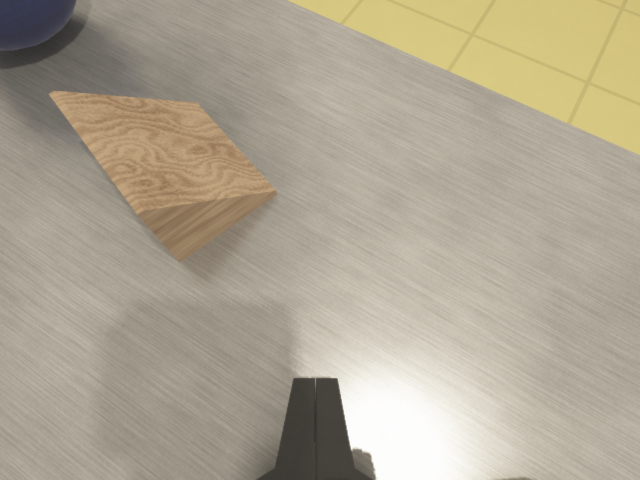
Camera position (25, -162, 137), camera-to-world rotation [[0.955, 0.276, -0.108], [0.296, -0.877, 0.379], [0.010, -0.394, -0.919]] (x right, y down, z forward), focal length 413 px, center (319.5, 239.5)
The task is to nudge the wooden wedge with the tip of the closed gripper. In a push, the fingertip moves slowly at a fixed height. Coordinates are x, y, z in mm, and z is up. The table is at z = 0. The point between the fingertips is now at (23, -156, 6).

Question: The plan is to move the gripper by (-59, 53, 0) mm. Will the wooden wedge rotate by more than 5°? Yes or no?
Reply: Yes

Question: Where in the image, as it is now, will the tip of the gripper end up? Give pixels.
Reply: (203, 191)

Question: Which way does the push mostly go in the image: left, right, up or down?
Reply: up

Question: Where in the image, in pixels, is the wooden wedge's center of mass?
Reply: (164, 168)

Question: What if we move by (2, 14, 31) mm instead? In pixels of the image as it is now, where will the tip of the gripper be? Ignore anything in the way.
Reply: (341, 332)
